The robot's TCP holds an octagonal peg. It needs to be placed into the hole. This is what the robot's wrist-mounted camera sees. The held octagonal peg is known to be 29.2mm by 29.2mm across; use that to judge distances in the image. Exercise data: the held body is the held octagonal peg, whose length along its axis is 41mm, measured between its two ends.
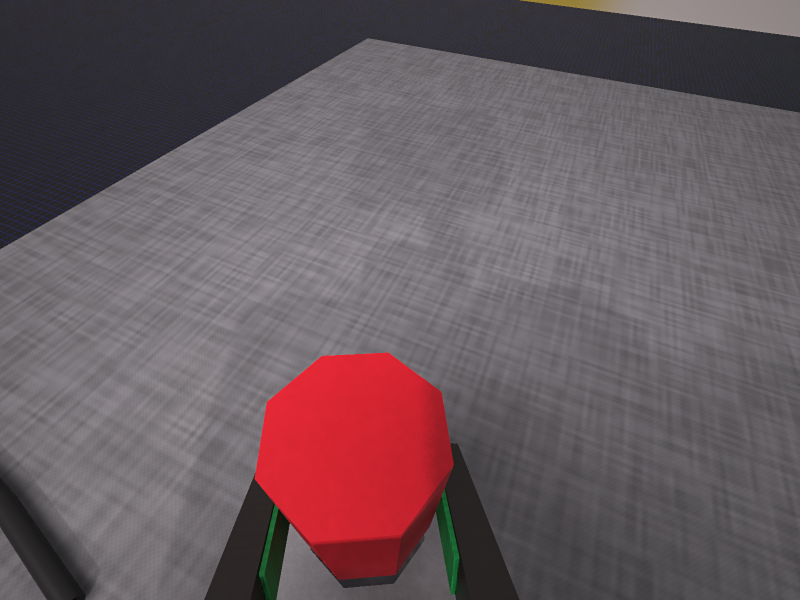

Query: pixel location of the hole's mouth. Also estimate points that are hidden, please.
(367, 518)
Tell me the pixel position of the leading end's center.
(365, 502)
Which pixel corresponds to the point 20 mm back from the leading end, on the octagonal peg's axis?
(361, 475)
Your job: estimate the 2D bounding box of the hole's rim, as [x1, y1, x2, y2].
[310, 461, 423, 587]
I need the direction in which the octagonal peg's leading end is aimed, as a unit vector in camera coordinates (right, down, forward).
[-0.02, 0.66, 0.75]
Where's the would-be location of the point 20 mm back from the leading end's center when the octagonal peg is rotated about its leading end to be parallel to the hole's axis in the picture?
(362, 475)
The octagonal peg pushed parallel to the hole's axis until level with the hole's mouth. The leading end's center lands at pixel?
(367, 519)
